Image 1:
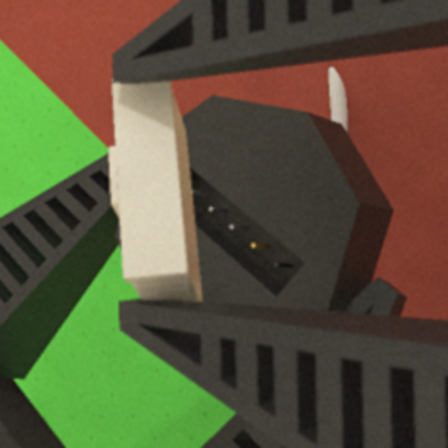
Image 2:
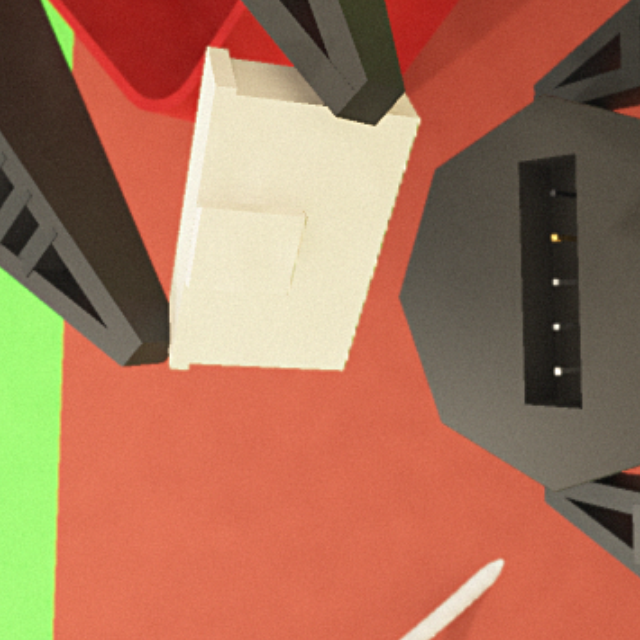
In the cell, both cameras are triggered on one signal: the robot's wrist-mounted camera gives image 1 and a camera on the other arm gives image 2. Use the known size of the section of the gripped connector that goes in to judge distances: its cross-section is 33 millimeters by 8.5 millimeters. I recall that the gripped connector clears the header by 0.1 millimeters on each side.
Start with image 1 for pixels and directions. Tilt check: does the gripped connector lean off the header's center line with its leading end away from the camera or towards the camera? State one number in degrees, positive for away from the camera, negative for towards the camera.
20
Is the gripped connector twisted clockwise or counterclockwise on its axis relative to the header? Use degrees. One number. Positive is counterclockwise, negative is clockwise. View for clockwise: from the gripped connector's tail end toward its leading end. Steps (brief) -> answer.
Across its leading end, its midline runs from (143, 222) to (194, 216)
Matched to the header, that would run from (150, 236) to (187, 203)
So it's rolled about 39° clockwise
Final answer: -39
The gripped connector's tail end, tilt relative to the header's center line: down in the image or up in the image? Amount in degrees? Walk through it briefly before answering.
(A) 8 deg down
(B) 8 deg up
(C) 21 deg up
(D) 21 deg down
Leading end at (168, 219)
20 mm back along its center line: (147, 170)
If it were straight, that would be at (97, 210)
The difference has a component of 45.8 px up in the image
At about 6.43 px/mm, that's 45.8 / 6.43 = 7.1 mm
Its tail end leans asin(7.1 / 20) = 21° that way, so its leading end points down in the image
Final answer: C
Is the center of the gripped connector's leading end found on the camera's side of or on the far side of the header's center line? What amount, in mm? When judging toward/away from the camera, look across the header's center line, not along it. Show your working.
Image 1: leading end at (168, 219), header at (227, 226)
Image 2: leading end at (370, 234), header at (549, 282)
Let g be the gap along the axis, d the offset away from image 1's camera, and s the offset downward in image 1
s ≈ 0.2 mm
In image 1 it looks 9.6 mm out along the axis: 0.49 g + 0.87 d = 9.6
In image 2 it looks 19.4 mm out along the axis: 0.53 g - 0.46 d - 0.72 s = 19.4
Solving: g = 31.2 mm, d = -6.5 mm
Final answer: Camera's side, 6.5 mm
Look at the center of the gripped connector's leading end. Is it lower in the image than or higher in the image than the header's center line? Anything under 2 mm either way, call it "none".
none
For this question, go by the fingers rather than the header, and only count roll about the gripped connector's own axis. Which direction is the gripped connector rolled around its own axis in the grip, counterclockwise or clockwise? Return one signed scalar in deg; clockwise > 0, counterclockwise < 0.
-7
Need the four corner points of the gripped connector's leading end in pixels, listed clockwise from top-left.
(137, 139), (186, 132), (203, 309), (150, 313)
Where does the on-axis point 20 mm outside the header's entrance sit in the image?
(172, 219)
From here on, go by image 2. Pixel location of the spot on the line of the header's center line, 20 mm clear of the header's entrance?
(457, 283)
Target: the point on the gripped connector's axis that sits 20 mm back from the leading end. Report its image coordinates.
(192, 218)
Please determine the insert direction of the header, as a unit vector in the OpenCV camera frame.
[0.72, -0.02, 0.70]
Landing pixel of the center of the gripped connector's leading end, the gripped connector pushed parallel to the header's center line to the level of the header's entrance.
(527, 241)
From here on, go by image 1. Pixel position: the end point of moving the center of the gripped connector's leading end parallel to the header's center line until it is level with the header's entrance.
(257, 231)
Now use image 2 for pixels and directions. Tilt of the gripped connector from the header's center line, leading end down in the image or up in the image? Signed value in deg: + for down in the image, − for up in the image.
3
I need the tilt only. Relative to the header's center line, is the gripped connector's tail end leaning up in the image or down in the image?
Up
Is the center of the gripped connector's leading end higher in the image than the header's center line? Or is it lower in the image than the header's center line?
Higher
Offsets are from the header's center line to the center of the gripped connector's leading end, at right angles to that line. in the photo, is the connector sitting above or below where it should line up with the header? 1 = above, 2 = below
1
